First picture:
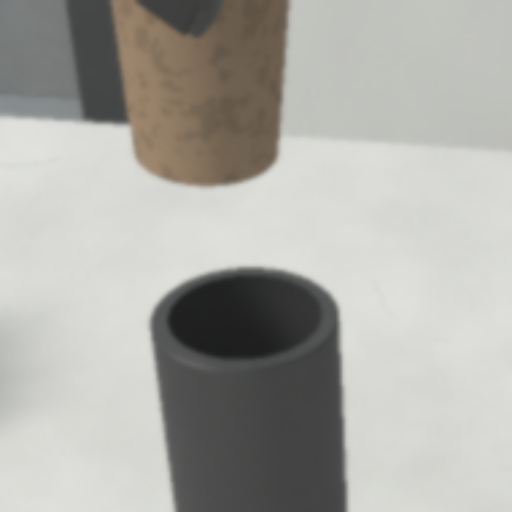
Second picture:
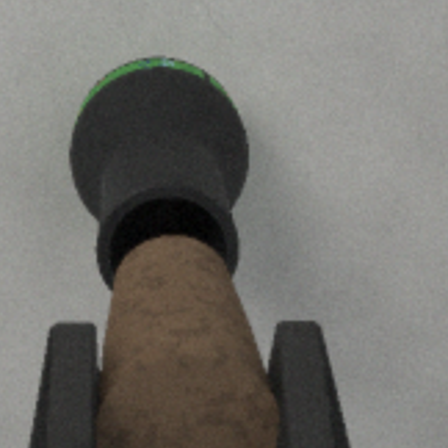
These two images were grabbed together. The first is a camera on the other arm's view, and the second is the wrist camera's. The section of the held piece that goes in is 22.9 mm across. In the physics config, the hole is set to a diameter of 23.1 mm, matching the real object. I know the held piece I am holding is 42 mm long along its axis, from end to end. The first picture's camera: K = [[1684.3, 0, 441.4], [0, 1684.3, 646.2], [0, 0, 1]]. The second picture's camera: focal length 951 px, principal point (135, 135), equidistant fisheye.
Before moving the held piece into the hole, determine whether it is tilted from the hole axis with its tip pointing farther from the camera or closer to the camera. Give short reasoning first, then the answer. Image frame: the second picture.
Tip at (172, 289)
30 mm back along its center line: (182, 384)
If it were straight, that would be at (179, 373)
The difference has a component of 10.7 px farther from the camera
At about 6.17 px/mm, that's 10.7 / 6.17 = 1.7 mm
Its rear end leans asin(1.7 / 30) = 3° that way, so its tip points closer to the camera
=> closer
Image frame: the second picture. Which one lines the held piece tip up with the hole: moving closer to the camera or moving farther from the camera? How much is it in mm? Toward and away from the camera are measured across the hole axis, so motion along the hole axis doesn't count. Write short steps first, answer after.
The second picture: tip at (172, 289), hole at (168, 252)
The first picture: tip at (206, 150), hole at (245, 315)
Let g be the gap along the axis, d the offset away from the second picture's camera, and s the offset to the right in the second picture
s ≈ 0.2 mm
In the second picture it looks 6.3 mm out along the axis: 0.36 g + 0.93 d = 6.3
In the first picture it looks 22.8 mm out along the axis: 0.84 g - 0.17 d + 0.51 s = 22.8
Solving: g = 26.3 mm, d = -3.4 mm
=> farther, 3.4 mm
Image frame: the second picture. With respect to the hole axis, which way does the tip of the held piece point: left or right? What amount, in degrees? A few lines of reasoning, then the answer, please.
Tip at (172, 289)
30 mm back along its center line: (182, 384)
If it were straight, that would be at (179, 373)
The difference has a component of 1.8 px right
At about 7.13 px/mm, that's 1.8 / 7.13 = 0.3 mm
Its rear end leans asin(0.3 / 30) = 1° that way, so its tip points left
=> left, 1°
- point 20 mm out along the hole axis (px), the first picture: (234, 194)
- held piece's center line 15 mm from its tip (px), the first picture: (202, 46)
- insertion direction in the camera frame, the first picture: [-0.01, 0.72, 0.69]
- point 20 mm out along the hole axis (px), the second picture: (171, 293)
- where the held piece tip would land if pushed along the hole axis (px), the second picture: (167, 236)
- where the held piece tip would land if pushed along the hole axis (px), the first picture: (222, 312)
